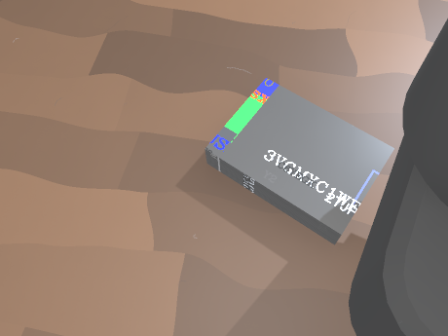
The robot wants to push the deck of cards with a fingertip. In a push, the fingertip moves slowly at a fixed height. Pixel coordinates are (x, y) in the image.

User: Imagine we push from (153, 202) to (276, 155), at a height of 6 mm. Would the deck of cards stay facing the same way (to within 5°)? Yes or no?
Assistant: No
